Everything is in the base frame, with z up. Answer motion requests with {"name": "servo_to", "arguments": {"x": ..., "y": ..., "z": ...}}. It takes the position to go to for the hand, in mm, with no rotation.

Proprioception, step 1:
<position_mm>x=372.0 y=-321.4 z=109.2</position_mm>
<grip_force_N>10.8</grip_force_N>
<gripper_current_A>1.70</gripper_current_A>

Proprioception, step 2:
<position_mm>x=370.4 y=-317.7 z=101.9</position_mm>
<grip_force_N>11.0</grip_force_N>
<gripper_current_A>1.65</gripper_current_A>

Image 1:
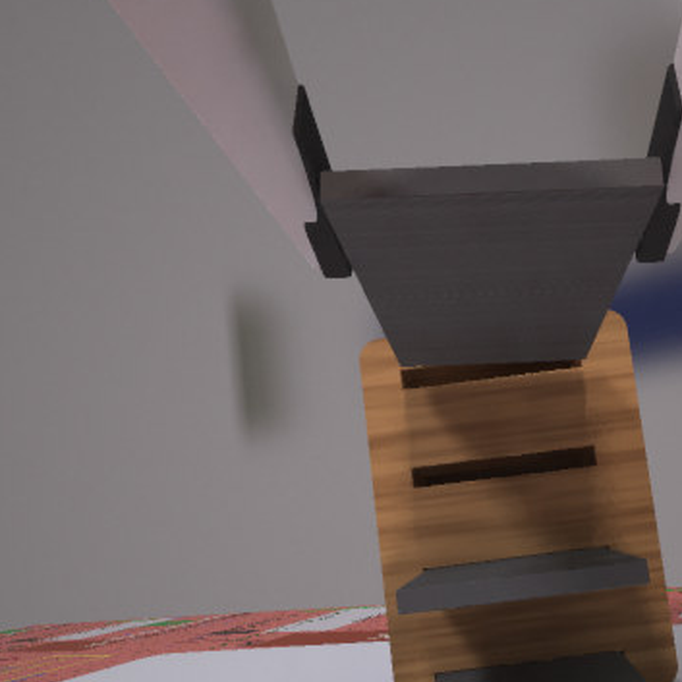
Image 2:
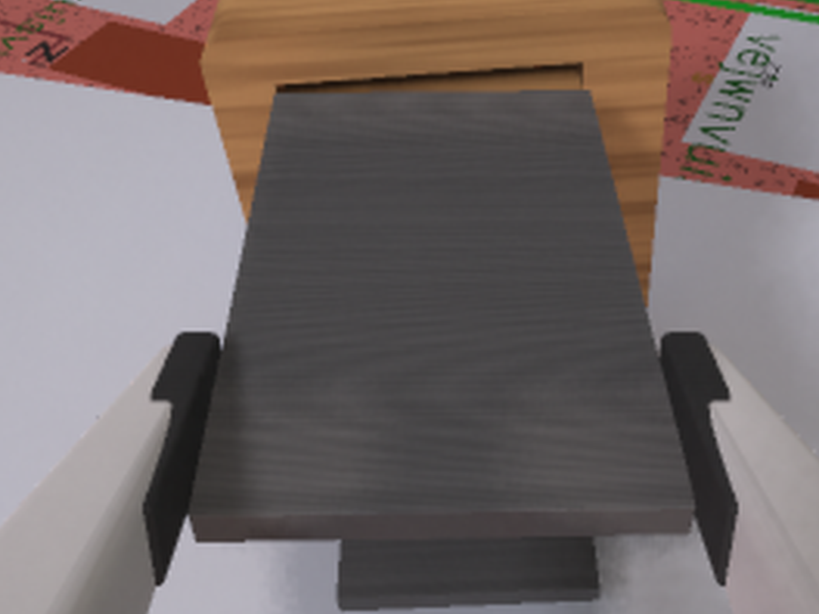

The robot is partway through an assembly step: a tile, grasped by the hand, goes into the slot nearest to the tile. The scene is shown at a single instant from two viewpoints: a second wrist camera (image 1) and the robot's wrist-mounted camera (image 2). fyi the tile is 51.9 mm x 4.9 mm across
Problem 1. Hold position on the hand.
{"name": "servo_to", "arguments": {"x": 370.4, "y": -317.7, "z": 101.9}}
